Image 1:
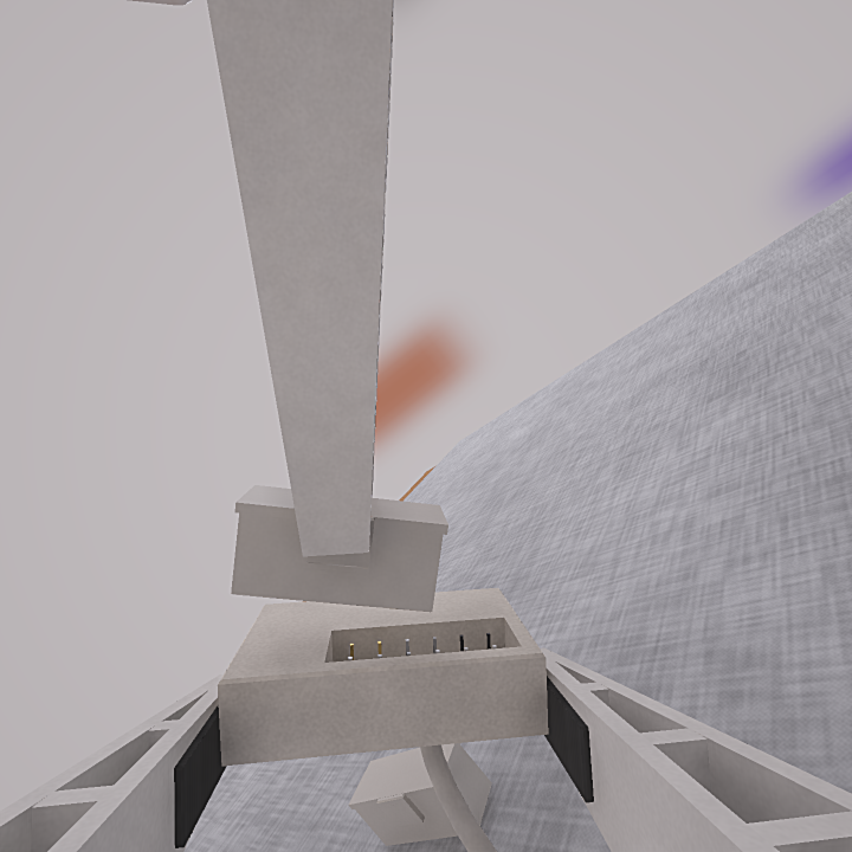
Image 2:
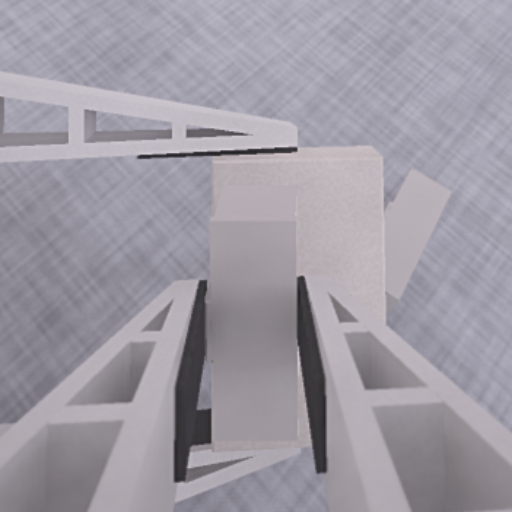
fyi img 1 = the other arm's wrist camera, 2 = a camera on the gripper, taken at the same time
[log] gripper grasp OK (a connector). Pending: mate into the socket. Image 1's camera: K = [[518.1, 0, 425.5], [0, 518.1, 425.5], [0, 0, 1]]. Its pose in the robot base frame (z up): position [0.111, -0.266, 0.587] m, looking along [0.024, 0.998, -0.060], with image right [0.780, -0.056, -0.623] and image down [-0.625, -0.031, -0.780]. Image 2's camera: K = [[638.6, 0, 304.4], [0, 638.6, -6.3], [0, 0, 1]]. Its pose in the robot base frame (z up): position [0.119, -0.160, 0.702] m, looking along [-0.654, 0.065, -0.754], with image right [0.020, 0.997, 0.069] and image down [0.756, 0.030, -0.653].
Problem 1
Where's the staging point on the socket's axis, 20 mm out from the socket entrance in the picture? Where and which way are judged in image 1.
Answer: (418, 545)
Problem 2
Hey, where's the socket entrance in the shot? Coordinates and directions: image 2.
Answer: (263, 339)
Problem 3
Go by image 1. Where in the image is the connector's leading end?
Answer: (336, 588)
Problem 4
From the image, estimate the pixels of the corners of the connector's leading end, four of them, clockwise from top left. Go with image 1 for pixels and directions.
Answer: (249, 566), (425, 583), (432, 613), (230, 595)
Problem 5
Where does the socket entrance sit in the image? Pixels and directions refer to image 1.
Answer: (421, 638)
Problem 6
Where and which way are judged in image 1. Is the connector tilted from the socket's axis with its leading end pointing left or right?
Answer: left
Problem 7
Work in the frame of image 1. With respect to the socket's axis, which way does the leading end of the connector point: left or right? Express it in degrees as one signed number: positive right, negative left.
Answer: -9.5
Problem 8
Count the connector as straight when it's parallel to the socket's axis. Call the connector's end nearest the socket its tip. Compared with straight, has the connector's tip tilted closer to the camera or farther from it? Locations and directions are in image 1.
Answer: Farther from the camera.
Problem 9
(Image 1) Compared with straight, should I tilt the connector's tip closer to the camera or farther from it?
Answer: Closer to the camera.
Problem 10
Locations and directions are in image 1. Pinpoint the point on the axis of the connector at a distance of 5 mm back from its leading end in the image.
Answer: (339, 565)
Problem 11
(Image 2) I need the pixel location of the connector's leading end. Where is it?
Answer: (261, 277)
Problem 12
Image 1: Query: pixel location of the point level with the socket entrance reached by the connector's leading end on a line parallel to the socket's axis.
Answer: (339, 645)
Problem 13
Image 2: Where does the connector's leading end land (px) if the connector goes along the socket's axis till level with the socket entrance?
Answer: (261, 258)
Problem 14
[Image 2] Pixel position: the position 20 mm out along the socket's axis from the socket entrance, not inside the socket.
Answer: (263, 388)
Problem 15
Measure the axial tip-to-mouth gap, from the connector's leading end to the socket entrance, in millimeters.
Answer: 12.0 mm
